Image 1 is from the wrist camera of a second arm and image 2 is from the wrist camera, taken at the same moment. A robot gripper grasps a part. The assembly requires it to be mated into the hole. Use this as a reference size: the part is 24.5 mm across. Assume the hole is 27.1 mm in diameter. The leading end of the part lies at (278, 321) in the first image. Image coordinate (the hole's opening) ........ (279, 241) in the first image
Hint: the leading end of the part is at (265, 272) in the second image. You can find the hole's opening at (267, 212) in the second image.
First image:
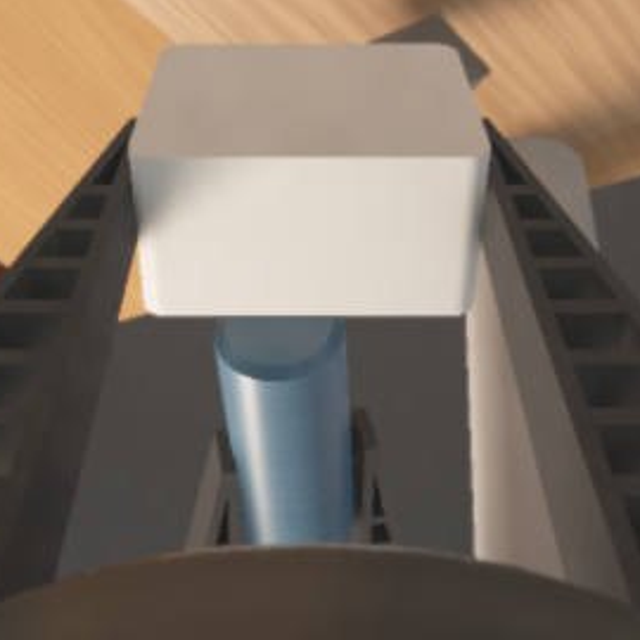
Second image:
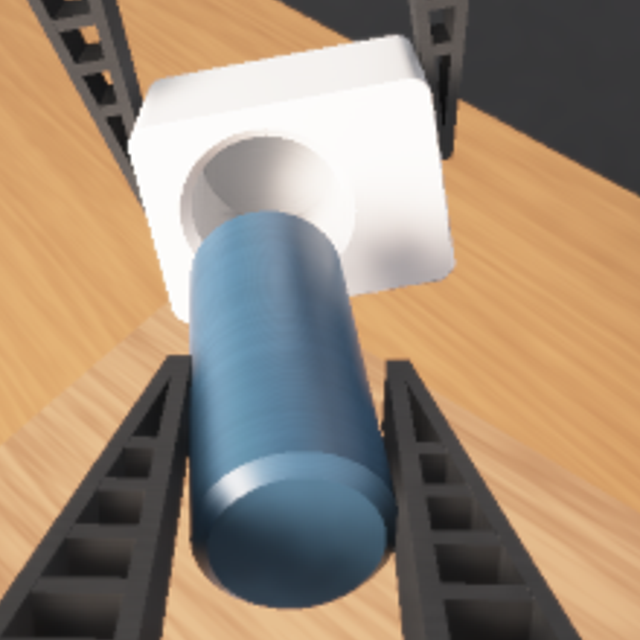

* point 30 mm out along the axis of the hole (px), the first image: (281, 370)
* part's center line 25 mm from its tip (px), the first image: (287, 410)
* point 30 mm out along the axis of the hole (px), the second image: (264, 290)
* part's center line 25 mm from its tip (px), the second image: (275, 361)
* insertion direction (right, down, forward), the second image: [-0.03, -0.46, 0.89]
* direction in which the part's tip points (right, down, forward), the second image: [-0.10, -0.52, 0.85]
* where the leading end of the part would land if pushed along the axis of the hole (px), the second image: (267, 223)
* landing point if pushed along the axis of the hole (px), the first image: (276, 234)
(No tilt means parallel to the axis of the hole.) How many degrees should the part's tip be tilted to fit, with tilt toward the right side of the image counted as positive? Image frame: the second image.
4°
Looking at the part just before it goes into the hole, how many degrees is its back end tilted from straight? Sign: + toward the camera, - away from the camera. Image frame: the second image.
-4°
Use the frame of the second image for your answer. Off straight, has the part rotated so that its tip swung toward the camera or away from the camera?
Toward the camera
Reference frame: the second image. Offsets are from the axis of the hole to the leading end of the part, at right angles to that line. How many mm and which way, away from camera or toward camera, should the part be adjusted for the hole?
2.0 mm toward the camera.
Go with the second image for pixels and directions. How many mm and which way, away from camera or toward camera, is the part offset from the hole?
2.0 mm away from the camera.
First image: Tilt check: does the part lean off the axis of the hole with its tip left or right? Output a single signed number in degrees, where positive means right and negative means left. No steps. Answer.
-4
